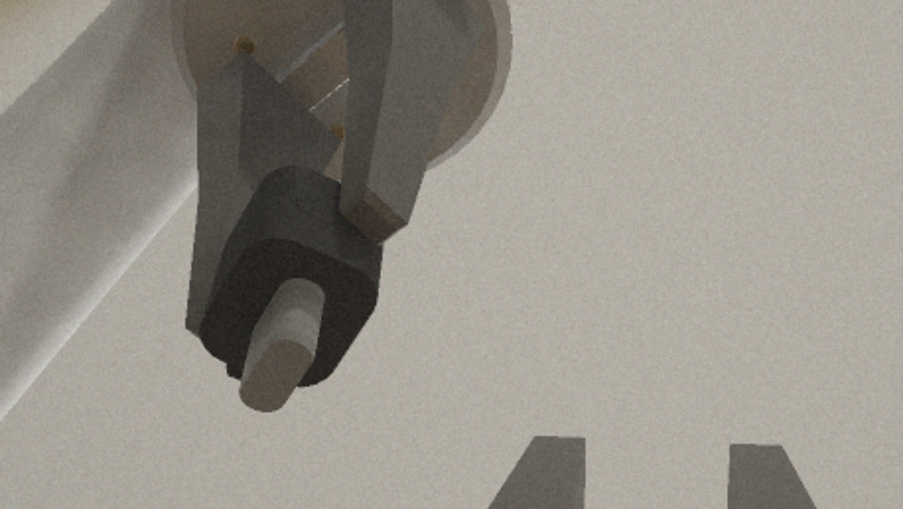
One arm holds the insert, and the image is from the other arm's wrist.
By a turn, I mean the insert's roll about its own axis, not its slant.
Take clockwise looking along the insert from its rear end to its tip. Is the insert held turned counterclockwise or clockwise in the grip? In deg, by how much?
19° clockwise

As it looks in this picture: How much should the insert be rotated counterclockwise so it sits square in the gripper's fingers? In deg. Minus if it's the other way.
-19
